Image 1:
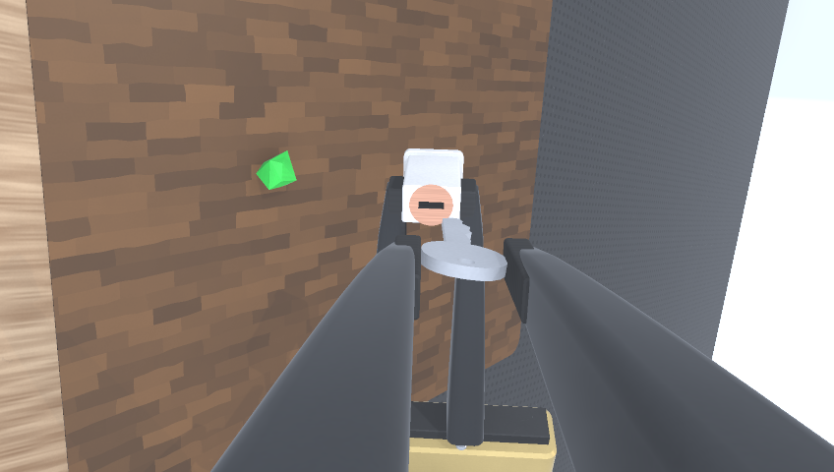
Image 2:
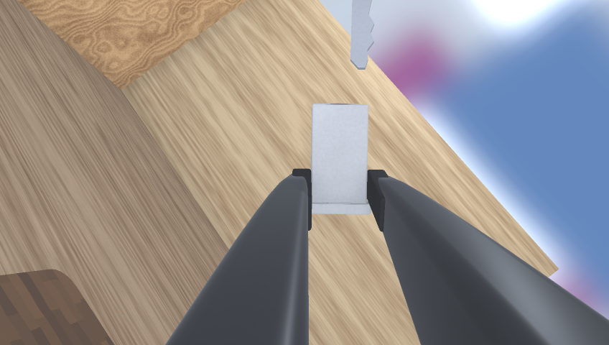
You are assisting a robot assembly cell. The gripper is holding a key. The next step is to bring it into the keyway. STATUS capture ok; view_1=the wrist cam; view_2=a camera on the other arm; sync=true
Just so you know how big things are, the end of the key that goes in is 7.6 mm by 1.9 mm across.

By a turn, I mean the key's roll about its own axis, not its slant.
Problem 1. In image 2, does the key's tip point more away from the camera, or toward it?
toward
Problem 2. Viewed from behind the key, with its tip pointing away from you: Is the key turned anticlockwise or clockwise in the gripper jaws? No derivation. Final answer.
clockwise
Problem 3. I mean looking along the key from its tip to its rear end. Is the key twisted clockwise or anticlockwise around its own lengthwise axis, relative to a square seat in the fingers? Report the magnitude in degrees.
anticlockwise, 7 degrees
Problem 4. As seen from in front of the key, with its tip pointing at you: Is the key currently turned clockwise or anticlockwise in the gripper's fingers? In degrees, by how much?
anticlockwise, 7 degrees
